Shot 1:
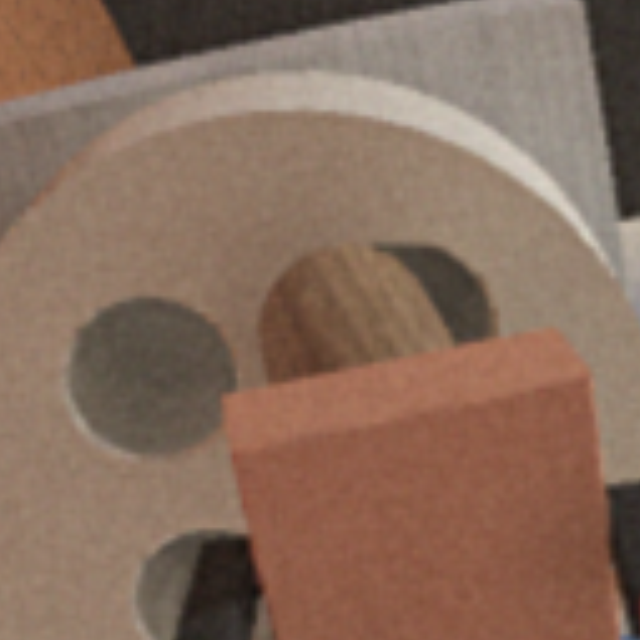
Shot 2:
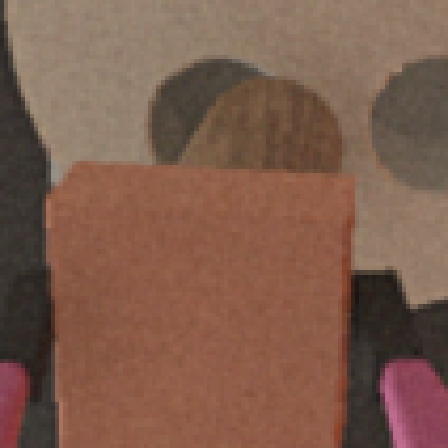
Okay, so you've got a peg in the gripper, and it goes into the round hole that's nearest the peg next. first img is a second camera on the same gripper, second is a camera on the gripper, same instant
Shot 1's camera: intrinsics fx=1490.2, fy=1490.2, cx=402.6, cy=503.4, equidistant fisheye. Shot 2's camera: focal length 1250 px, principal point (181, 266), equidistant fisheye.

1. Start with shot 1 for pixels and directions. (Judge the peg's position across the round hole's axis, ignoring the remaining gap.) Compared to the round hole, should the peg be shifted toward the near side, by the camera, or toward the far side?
Toward the far side, 1.5 mm.
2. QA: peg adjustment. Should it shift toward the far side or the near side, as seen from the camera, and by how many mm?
Far side, 1.5 mm
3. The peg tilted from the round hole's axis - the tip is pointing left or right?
left
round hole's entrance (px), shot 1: (406, 328)
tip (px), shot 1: (344, 328)
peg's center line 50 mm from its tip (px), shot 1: (388, 440)
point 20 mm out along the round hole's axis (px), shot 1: (411, 368)
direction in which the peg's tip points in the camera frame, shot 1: [-0.16, -0.43, 0.89]
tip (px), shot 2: (272, 146)
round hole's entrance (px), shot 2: (221, 130)
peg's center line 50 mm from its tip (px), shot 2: (236, 238)
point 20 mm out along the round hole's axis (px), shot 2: (218, 164)
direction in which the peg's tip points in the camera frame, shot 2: [0.19, -0.40, 0.90]
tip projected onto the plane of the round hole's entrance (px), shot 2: (272, 143)
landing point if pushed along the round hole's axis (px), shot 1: (344, 324)
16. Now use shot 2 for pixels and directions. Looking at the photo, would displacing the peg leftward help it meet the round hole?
Yes
